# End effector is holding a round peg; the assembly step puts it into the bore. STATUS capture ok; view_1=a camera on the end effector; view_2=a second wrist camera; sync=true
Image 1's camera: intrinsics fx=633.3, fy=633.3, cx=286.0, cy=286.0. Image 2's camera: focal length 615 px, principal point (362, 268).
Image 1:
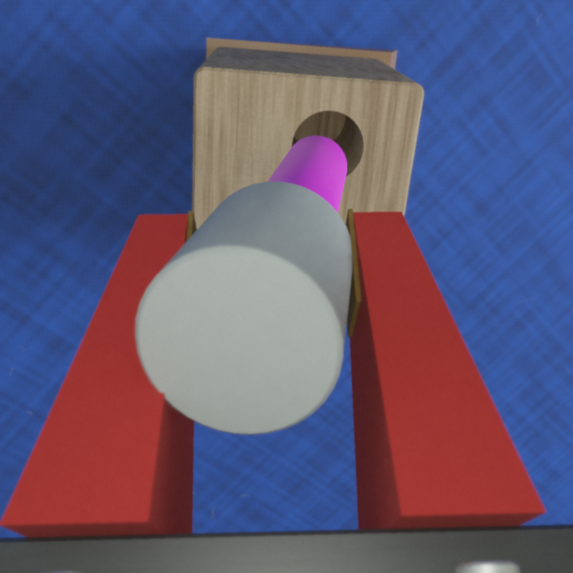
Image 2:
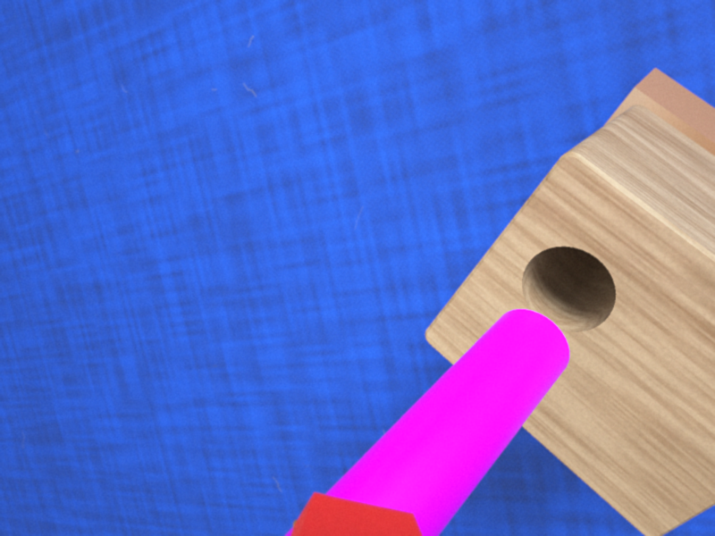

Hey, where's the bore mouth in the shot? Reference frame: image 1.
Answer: (327, 147)

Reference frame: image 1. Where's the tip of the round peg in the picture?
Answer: (316, 166)

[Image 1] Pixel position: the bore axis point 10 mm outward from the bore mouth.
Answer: (331, 156)

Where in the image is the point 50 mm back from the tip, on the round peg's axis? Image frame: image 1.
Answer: (286, 233)

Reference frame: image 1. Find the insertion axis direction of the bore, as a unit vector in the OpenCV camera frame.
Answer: [-0.03, -0.42, 0.91]

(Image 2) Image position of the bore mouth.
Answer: (567, 290)

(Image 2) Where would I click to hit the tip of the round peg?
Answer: (533, 341)

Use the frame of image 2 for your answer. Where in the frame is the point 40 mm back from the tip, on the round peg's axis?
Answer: (401, 493)

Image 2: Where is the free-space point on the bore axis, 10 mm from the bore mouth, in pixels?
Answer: (551, 310)

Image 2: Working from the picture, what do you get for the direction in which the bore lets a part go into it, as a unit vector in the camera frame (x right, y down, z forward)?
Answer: [0.54, -0.35, 0.77]

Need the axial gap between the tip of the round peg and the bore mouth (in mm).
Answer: 15.7 mm

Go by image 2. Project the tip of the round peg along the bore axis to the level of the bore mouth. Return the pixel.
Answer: (559, 306)

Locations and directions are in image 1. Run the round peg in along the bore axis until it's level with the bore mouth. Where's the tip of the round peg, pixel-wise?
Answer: (311, 150)

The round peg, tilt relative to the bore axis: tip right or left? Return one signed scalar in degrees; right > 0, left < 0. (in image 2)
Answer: 6

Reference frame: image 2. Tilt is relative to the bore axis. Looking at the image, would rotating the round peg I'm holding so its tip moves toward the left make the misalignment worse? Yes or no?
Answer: No

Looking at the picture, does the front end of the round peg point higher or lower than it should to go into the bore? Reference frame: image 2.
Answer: higher

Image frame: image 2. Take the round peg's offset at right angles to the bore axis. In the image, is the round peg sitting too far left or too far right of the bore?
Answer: Left

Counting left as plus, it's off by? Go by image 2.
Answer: 1.0 mm

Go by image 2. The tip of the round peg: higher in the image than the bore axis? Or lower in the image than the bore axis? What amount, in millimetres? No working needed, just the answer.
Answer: lower, 3.9 mm
